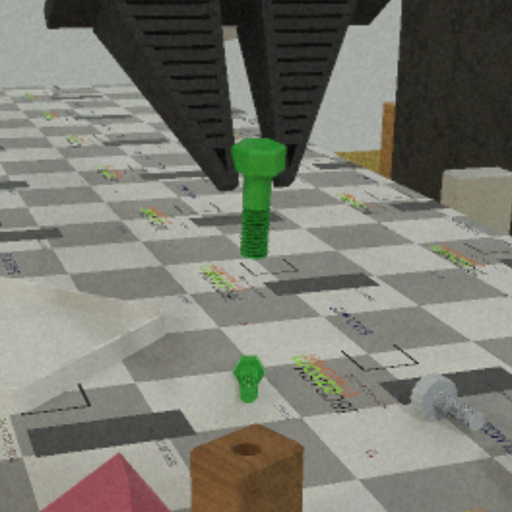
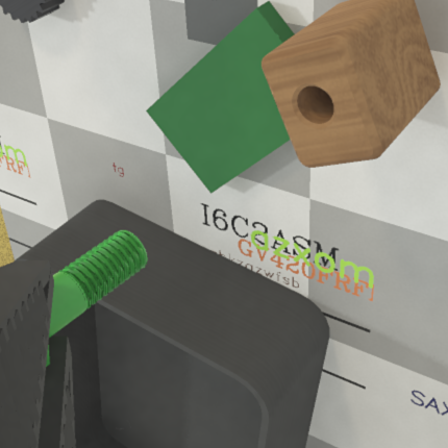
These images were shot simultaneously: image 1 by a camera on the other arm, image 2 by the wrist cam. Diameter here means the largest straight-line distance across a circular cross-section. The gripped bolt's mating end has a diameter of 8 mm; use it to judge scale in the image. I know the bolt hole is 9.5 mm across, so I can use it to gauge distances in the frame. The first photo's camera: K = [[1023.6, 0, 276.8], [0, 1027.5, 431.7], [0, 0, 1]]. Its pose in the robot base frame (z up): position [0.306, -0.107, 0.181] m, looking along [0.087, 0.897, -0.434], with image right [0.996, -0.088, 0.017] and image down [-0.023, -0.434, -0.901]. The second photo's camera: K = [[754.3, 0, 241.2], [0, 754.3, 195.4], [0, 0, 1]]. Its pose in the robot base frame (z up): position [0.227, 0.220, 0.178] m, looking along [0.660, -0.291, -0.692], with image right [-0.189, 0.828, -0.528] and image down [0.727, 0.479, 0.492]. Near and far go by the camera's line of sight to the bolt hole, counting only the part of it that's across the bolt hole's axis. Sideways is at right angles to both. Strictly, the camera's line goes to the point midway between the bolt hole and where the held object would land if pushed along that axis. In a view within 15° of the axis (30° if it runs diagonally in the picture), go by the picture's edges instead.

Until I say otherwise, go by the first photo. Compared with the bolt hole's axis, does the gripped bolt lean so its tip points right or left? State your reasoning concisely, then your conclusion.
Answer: Tip at (253, 254)
30 mm back along its center line: (259, 147)
If it were straight, that would be at (254, 144)
The difference has a component of 4.3 px right
At about 3.78 px/mm, that's 4.3 / 3.78 = 1.1 mm
Its back end leans asin(1.1 / 30) = 2° that way, so its tip points left
Answer: Left

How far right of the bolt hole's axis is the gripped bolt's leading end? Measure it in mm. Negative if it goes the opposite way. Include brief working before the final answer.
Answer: Tip at (253, 254), bolt hole at (246, 447)
Gap along the axis ≈ 61.6 mm
Pushed straight in, it lands at (252, 452)
Its miss has a component of 5.7 px right
Scale that way ≈ 3.27 px/mm
Offset = 5.7 / 3.27 = 1.7 mm
Answer: 1.7

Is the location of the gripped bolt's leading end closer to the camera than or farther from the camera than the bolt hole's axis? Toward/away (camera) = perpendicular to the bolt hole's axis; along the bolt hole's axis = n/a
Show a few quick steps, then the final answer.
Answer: The first photo: tip at (253, 254), bolt hole at (246, 447)
The second photo: tip at (132, 248), bolt hole at (313, 106)
Let g be the gap along the axis, d the offset away from the first photo's camera, and s the offset to the right in the first photo
s ≈ 1.7 mm
In the first photo it looks 53.5 mm out along the axis: 0.89 g + 0.45 d = 53.5
In the second photo it looks -2.5 mm across the axis (down is positive): 0.93 d + 0.37 s = -2.5
Solving: g = 61.8 mm, d = -3.4 mm
Answer: Closer

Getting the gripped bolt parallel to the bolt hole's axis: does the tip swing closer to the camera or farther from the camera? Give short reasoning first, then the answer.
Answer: If it were straight, the gripped bolt would be seen about 74° from end-on
It's seen about 68° from end-on
Its back end leans 74 - 68 = 6° closer to the camera, so its tip points farther from the camera
Answer: Closer
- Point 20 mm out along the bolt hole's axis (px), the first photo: (247, 387)
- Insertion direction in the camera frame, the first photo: [-0.02, 0.90, 0.43]
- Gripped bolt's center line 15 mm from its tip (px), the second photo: (66, 294)
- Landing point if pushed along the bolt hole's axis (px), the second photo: (298, 105)
